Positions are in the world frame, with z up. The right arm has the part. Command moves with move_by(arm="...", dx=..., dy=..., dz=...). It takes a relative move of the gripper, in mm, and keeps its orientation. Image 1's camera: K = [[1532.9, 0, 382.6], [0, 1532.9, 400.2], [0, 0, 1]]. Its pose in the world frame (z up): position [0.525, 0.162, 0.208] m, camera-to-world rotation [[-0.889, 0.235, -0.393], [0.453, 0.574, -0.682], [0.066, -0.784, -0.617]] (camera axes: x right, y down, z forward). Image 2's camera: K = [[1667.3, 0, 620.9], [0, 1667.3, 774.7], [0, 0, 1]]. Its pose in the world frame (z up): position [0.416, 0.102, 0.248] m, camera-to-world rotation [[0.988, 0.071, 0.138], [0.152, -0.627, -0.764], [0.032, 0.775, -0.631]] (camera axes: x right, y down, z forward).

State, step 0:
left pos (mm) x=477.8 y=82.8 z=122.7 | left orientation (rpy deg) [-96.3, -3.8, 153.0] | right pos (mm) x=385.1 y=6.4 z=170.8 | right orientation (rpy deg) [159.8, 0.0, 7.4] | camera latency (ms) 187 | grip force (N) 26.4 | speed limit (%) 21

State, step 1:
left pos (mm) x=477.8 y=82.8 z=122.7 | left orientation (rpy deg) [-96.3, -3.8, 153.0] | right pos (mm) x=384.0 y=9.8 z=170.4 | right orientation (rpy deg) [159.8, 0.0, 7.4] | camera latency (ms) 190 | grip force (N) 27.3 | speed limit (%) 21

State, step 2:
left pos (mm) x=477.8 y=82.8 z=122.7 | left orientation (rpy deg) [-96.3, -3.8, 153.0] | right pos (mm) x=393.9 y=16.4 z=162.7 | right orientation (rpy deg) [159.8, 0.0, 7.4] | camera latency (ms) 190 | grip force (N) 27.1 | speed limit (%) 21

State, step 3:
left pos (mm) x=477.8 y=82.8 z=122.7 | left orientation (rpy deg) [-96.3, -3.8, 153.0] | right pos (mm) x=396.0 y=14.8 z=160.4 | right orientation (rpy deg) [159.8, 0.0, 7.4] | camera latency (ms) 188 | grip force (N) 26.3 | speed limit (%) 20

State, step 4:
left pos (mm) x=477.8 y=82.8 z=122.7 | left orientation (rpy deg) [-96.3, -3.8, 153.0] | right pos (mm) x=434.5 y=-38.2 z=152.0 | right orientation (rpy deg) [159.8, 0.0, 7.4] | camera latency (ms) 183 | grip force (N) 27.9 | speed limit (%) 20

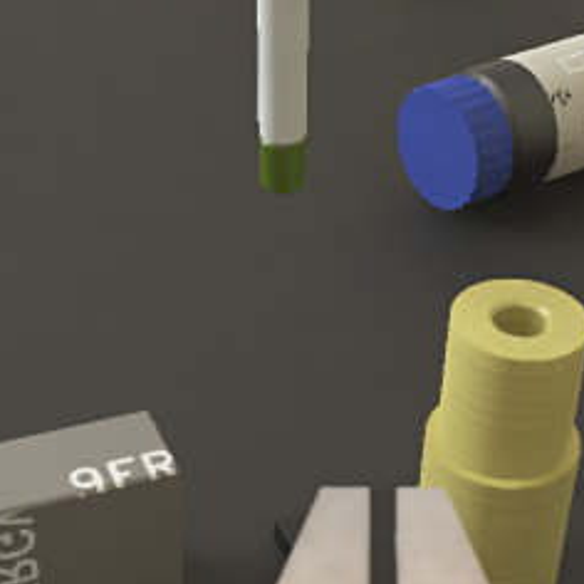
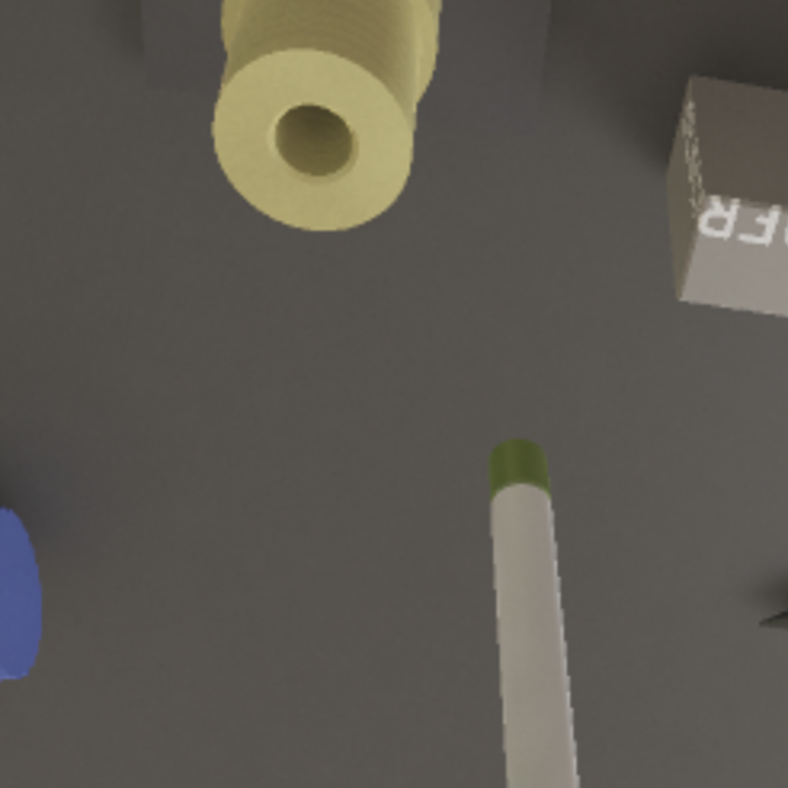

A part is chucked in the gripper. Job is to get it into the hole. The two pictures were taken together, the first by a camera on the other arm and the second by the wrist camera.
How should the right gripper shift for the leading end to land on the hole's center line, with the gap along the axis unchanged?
move_by(arm="right", dx=-27.9, dy=34.1, dz=0.0)
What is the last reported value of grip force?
27.9 N
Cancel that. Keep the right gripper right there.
move_by(arm="right", dx=0.0, dy=0.0, dz=0.0)
